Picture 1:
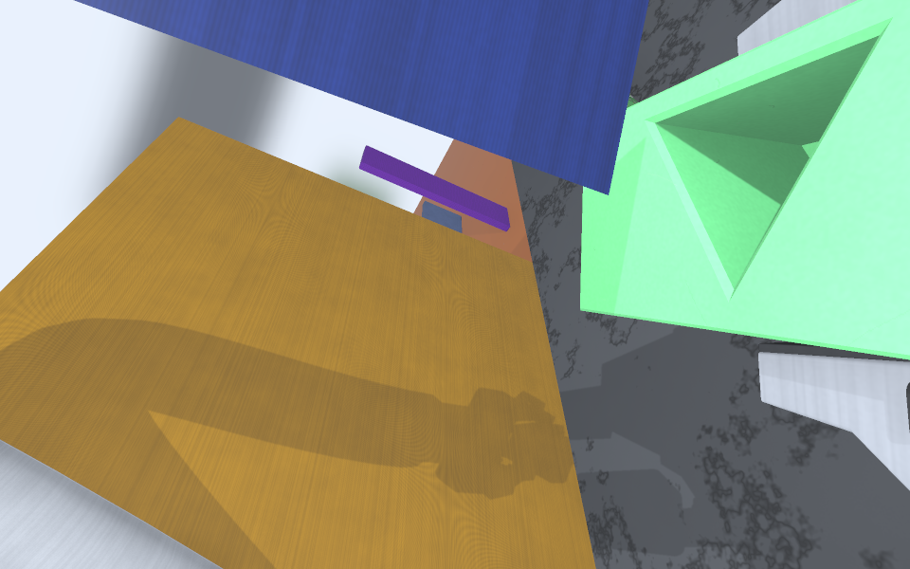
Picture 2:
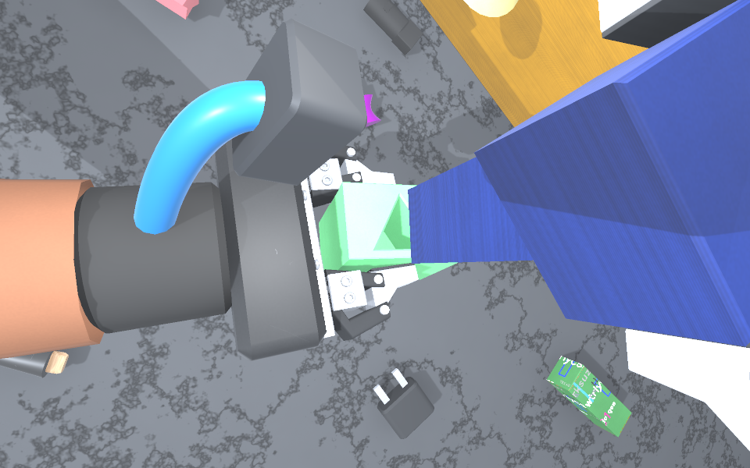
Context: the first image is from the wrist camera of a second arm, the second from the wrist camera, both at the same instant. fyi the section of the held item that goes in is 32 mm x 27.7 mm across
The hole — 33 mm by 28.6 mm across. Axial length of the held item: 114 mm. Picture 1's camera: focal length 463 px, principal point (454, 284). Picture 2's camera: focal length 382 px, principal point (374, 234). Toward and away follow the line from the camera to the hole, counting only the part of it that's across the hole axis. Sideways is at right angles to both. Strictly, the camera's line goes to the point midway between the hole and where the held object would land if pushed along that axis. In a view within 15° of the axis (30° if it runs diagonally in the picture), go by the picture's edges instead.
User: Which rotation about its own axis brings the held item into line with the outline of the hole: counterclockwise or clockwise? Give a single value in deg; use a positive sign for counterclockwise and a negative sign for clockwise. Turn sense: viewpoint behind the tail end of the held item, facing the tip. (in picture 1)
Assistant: -31

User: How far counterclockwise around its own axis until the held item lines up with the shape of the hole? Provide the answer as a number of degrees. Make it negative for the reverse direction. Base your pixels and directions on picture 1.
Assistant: -31

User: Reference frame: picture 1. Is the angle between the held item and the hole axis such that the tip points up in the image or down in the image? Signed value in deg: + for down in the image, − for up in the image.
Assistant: 12
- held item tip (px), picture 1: (584, 81)
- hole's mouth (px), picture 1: (733, 156)
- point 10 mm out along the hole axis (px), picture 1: (679, 148)
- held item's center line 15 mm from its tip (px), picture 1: (475, 31)
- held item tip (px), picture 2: (428, 226)
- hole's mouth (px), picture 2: (404, 230)
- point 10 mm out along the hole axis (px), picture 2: (413, 223)
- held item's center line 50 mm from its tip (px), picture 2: (501, 209)
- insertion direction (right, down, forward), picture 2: [-0.32, 0.30, 0.90]
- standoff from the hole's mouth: 25.6 mm
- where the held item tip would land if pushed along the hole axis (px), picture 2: (405, 242)
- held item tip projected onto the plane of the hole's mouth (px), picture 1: (737, 108)
